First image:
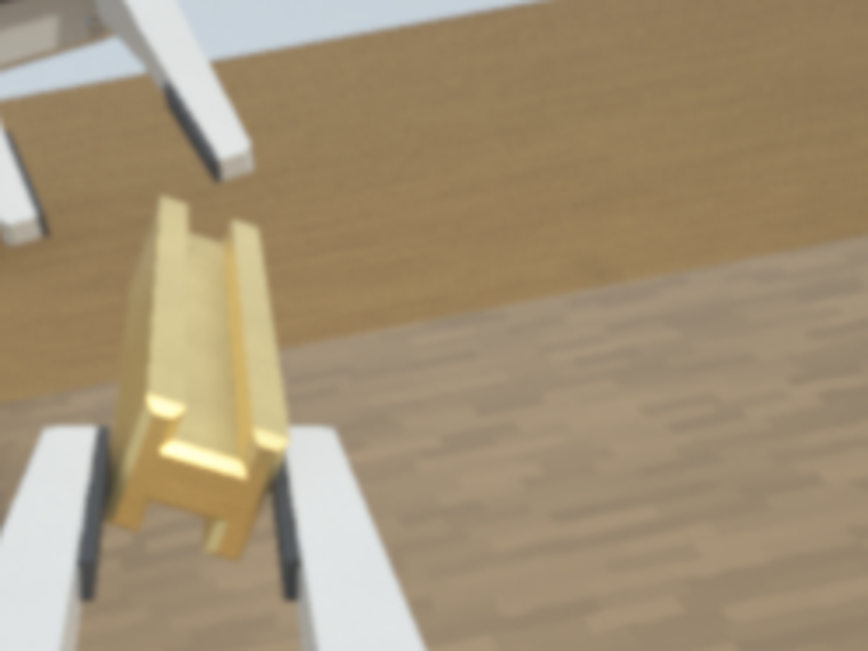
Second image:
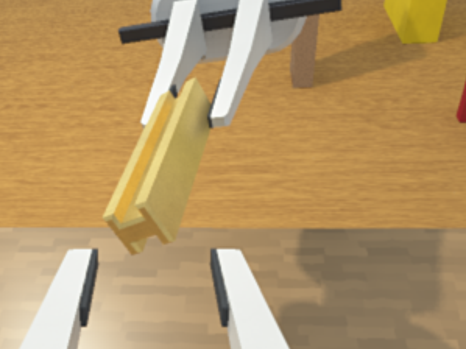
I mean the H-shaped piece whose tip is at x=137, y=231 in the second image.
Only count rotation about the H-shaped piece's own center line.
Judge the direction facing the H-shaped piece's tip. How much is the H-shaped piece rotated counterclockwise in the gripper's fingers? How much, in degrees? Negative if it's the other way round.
18.9
